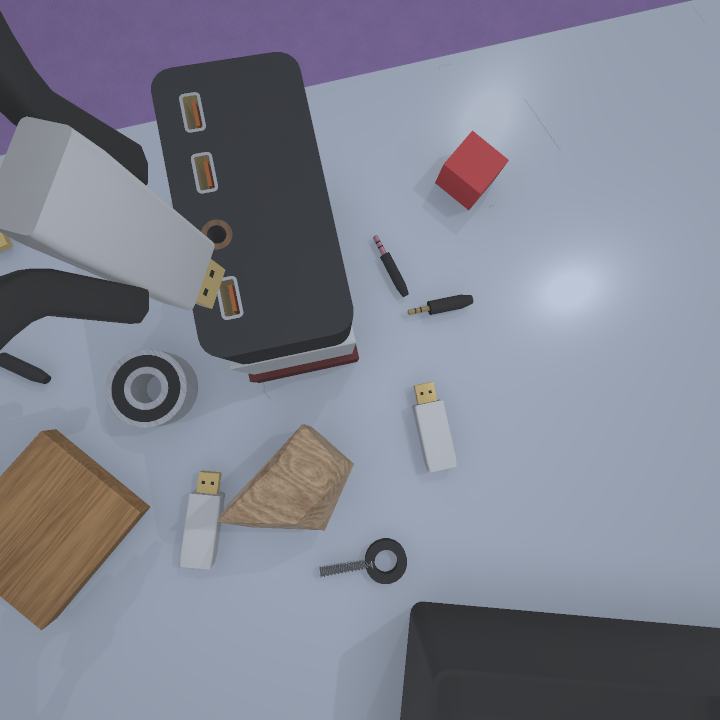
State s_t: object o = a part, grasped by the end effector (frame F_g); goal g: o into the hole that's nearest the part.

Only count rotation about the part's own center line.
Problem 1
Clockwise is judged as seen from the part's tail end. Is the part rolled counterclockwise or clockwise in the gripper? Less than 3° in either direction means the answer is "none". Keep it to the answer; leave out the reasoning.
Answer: Clockwise
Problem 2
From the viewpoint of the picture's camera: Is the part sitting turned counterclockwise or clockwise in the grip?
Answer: Clockwise
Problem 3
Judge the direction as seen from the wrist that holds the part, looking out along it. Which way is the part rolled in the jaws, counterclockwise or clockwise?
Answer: Clockwise
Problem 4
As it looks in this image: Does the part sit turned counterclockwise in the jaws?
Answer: No
